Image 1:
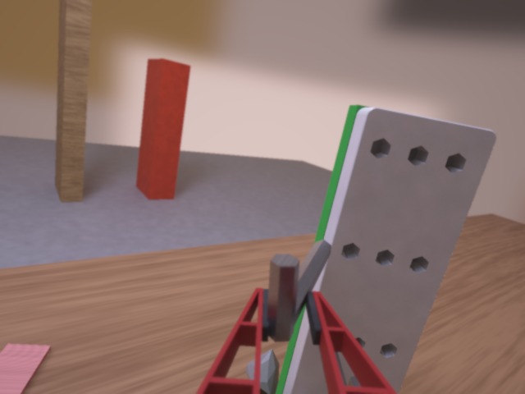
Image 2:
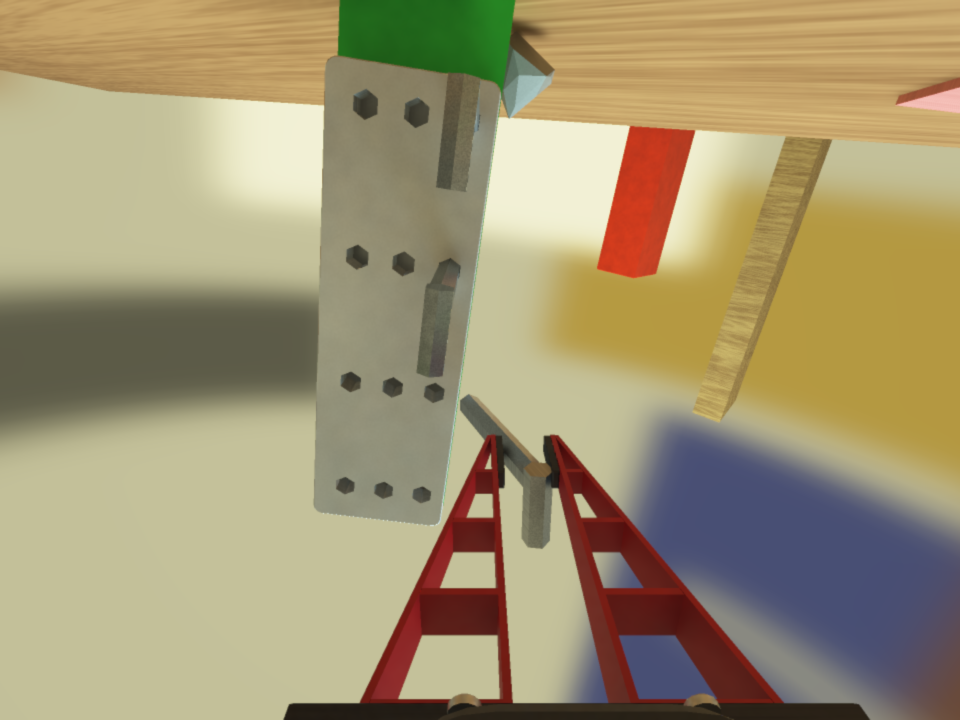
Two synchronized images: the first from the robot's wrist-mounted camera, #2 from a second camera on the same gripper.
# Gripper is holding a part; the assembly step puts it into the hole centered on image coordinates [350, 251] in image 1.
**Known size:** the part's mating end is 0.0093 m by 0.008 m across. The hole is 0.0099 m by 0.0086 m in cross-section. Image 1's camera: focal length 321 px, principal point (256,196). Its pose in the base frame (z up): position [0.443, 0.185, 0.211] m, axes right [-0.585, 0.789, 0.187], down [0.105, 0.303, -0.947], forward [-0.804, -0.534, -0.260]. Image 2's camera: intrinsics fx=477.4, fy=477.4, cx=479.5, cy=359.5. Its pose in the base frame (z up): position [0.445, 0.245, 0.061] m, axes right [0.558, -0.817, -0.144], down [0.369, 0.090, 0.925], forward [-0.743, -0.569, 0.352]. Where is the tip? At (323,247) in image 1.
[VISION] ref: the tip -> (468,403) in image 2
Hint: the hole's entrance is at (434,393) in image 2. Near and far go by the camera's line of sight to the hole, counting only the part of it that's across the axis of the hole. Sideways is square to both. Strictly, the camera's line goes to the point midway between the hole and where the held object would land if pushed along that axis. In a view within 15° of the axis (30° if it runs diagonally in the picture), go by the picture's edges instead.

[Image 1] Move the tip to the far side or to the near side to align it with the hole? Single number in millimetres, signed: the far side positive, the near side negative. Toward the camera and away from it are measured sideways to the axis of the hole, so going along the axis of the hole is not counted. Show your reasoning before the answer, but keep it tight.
Image 1: tip at (323,247), hole at (350,251)
Image 2: tip at (468,403), hole at (434,393)
Let g be the gap along the axis, d the offset away from image 1's camera, and s the offset to the right in image 1
s ≈ -11.4 mm
In image 1 it looks -7.7 mm out along the axis: 0.47 g + 0.88 d + 0.06 s = -7.7
In image 2 it looks 1.3 mm out along the axis: 0.43 g - 0.66 d + 0.61 s = 1.3
Solving: g = 3.8 mm, d = -10.0 mm
Final answer: 10.0
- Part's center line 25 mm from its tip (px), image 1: (310,269)
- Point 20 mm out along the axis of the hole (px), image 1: (361,270)
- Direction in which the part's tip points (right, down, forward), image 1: [0.40, -0.24, 0.88]
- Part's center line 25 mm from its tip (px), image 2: (490,428)
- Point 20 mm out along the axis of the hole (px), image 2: (429,414)
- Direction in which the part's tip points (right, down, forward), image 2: [-0.37, -0.31, 0.88]
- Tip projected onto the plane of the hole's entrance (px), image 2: (468,399)
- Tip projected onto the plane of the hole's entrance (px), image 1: (322,244)
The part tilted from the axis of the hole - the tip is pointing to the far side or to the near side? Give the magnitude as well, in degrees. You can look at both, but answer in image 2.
4 degrees to the far side
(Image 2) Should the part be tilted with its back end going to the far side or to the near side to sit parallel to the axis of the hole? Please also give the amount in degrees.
4 degrees to the far side
